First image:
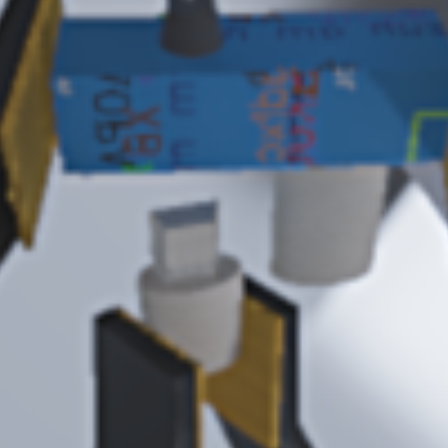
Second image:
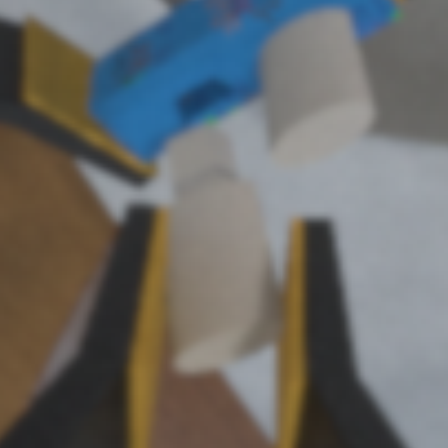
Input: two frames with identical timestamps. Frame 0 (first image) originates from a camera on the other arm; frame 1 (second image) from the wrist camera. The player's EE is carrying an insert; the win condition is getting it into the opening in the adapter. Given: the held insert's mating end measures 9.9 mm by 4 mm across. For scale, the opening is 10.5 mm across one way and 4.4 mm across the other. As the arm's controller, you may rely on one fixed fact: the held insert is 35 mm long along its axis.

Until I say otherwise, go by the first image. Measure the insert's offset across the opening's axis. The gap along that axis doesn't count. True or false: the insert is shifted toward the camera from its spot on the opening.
True
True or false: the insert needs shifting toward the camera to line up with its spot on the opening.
False
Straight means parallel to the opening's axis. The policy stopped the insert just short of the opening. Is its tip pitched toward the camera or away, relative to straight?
Its tip is pitched toward the camera.
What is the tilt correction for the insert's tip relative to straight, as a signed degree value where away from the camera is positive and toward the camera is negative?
+9°
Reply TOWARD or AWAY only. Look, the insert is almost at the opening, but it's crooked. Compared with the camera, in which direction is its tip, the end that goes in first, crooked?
TOWARD
